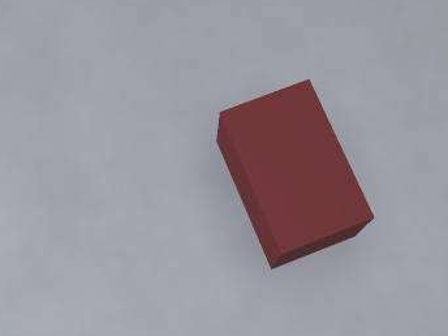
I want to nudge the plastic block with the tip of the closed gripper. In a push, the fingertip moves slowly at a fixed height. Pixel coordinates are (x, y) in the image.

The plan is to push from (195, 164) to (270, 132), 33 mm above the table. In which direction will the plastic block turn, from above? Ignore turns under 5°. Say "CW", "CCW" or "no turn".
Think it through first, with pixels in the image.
In the image, it goes mostly right.
The center of mass is at (289, 176).
The push's line passes above the center of mass.
Pushing right, above the center of mass, turns it clockwise.
Answer: CW
